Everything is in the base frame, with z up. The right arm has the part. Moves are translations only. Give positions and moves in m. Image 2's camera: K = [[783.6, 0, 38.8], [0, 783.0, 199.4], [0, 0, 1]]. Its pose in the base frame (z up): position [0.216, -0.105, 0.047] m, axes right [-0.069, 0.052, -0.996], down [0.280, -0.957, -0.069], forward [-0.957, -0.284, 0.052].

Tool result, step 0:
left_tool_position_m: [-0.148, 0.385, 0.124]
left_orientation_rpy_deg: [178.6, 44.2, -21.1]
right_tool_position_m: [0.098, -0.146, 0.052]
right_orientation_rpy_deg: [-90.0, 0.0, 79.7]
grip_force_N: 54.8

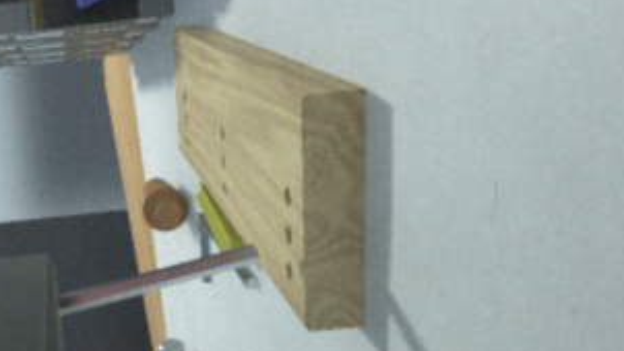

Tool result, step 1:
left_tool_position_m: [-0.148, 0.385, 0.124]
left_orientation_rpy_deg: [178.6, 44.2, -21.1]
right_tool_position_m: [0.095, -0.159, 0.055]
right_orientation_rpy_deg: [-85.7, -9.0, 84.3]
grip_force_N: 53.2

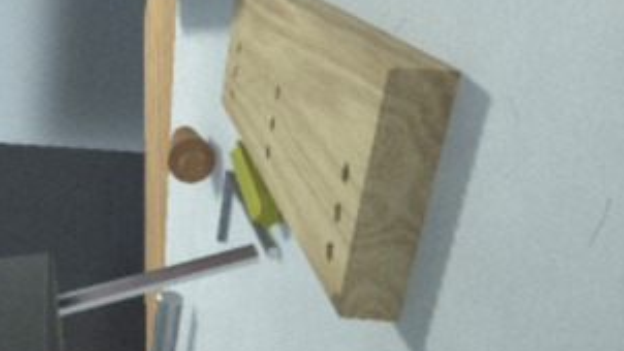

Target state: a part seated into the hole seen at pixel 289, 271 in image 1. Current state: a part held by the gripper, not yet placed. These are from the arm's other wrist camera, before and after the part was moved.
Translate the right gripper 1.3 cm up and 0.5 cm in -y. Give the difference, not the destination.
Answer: [0.000, -0.005, 0.013]
